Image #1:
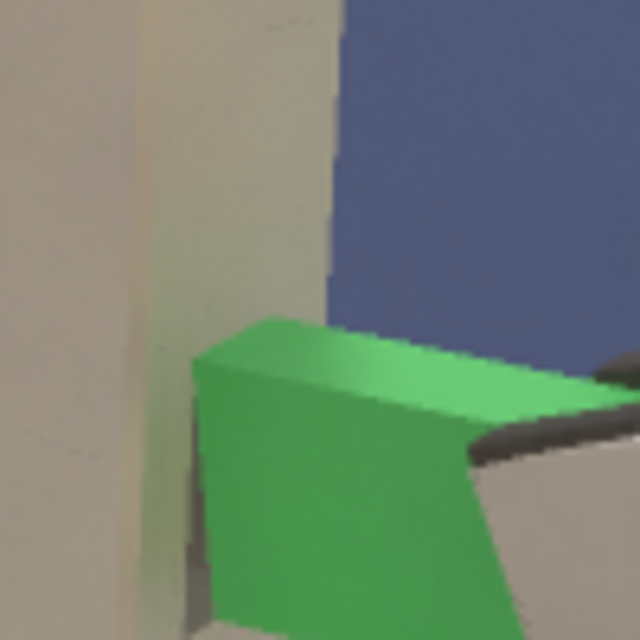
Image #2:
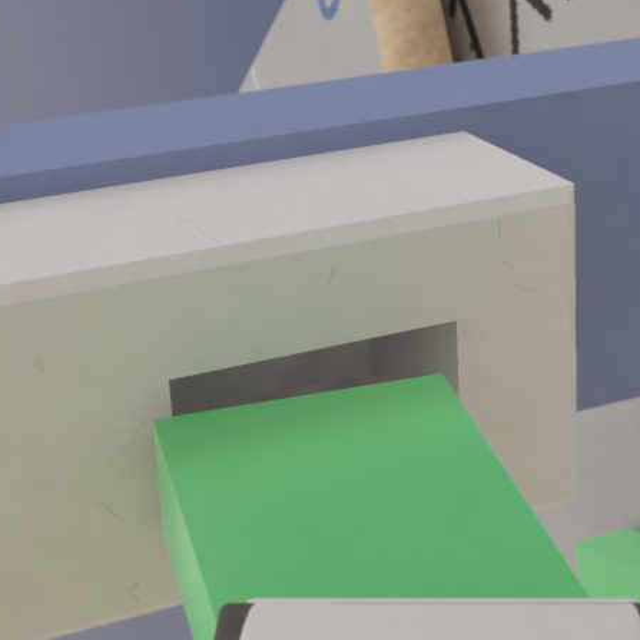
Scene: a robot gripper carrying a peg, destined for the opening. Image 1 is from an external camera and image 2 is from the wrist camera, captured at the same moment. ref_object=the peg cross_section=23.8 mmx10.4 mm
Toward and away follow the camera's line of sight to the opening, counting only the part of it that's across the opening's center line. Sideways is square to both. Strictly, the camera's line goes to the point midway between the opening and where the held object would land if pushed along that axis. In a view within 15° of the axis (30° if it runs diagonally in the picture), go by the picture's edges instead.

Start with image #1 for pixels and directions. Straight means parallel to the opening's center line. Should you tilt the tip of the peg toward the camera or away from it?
toward

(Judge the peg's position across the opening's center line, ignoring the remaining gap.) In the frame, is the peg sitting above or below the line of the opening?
Above

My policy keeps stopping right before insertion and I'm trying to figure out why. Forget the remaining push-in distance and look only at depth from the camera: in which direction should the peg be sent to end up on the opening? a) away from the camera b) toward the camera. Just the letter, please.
a

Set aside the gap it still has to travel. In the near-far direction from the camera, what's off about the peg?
It's too near the camera.

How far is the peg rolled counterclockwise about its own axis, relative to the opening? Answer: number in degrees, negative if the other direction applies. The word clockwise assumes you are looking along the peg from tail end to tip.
1

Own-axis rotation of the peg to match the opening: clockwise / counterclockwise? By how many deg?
clockwise, 1°

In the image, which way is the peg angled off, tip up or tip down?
Tip down

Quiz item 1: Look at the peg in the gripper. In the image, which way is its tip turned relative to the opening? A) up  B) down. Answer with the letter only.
B

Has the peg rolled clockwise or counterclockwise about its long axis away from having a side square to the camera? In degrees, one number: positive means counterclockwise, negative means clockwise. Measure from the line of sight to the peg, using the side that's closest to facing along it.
29

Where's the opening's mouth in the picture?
(227, 482)

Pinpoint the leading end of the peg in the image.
(242, 468)

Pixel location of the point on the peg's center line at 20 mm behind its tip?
(436, 512)

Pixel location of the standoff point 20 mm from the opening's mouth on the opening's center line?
(435, 546)

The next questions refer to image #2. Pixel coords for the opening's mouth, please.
(321, 416)

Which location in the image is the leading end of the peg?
(303, 451)

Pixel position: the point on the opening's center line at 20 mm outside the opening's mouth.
(424, 517)

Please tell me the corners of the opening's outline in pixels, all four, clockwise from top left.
(168, 379), (456, 320), (460, 448), (181, 516)

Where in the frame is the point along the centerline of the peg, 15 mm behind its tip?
(351, 555)

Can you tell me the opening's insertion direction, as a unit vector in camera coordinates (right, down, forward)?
[-0.41, -0.25, 0.87]

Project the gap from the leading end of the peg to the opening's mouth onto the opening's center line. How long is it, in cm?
0.2 cm

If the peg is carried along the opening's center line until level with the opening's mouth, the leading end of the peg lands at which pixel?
(292, 440)

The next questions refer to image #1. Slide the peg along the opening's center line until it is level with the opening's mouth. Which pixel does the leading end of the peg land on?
(218, 460)

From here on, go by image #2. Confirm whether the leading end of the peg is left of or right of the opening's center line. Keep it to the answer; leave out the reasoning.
left

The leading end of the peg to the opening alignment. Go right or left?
right
